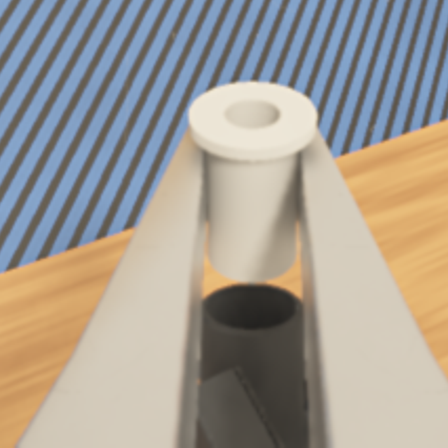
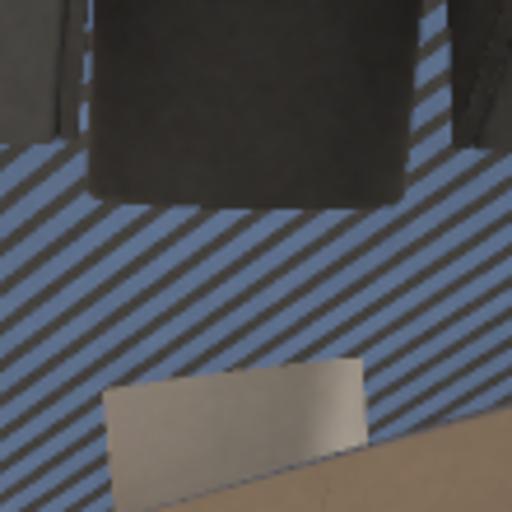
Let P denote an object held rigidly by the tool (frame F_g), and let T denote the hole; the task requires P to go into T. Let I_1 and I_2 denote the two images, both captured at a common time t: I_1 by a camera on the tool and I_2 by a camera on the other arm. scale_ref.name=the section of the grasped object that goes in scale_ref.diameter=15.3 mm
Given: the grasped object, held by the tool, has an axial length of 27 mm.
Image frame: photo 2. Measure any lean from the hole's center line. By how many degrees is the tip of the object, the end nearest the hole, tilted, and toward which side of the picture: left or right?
9° to the left
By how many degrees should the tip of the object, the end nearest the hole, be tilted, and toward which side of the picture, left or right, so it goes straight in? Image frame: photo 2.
9° to the right
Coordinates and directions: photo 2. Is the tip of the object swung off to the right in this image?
No.
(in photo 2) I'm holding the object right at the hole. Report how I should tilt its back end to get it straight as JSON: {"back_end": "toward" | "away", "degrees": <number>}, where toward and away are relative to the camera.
{"back_end": "away", "degrees": 9}
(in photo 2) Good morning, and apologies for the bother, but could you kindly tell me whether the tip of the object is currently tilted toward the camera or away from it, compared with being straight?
Away
